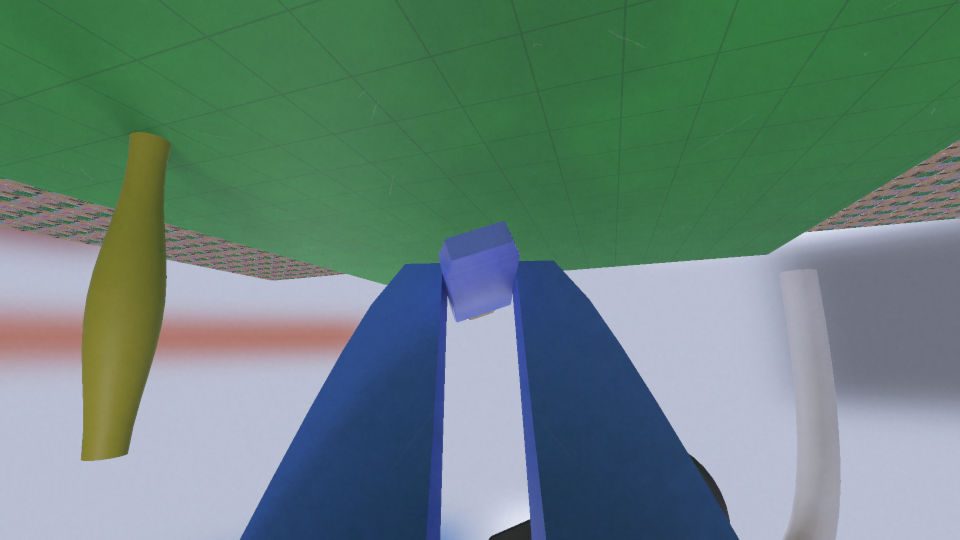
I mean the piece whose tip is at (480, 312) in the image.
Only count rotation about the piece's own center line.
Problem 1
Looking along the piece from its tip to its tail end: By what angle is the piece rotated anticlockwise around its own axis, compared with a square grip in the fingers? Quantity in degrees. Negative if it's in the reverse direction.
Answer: -18

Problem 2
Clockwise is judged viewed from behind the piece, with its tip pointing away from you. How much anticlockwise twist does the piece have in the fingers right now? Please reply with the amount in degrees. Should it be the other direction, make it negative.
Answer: 18

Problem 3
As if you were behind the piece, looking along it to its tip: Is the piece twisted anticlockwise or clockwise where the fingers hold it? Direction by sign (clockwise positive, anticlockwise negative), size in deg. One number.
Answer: -18

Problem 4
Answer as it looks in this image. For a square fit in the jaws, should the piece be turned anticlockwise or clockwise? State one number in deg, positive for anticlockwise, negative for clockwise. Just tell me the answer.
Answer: -18
